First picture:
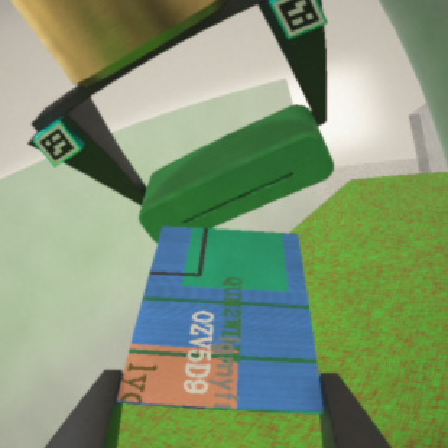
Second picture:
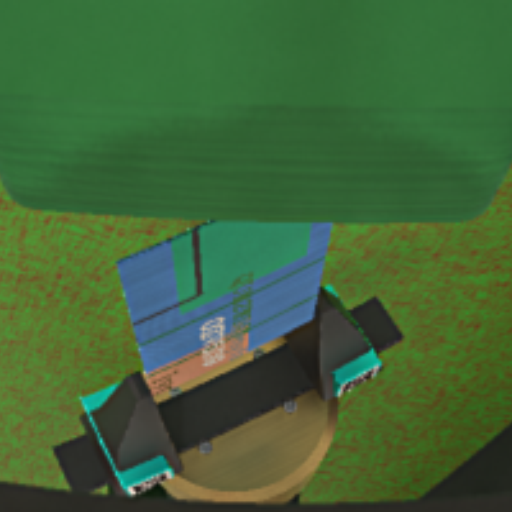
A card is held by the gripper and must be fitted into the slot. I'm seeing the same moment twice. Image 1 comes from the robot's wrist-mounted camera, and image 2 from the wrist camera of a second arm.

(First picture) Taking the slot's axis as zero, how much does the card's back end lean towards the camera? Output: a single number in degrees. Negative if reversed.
3
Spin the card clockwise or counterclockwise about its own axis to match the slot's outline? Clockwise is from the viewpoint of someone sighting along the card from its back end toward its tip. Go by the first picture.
Counterclockwise
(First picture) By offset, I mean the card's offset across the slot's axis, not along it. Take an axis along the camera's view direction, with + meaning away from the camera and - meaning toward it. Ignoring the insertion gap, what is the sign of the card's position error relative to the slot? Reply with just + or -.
+
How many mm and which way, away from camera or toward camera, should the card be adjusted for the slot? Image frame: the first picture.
1.1 mm toward the camera.
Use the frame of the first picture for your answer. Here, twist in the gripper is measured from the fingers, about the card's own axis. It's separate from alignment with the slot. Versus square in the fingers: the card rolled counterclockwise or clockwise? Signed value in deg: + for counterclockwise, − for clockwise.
-1
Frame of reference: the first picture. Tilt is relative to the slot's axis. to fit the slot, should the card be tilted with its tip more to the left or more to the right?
left
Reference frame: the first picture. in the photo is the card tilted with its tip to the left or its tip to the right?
right
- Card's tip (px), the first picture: [230, 230]
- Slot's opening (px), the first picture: [236, 198]
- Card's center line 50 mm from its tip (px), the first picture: [225, 315]
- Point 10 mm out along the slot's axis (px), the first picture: [236, 211]
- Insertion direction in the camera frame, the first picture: [0.00, -0.72, 0.70]
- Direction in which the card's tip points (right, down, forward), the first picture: [0.03, -0.68, 0.73]
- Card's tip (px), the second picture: [234, 210]
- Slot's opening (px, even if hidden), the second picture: [251, 153]
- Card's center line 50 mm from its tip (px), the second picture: [234, 309]
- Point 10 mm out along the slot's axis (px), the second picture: [250, 179]
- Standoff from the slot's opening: 22.5 mm
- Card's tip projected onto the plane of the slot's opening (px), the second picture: [234, 154]
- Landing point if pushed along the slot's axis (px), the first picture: [230, 201]
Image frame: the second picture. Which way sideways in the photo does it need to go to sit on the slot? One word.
right
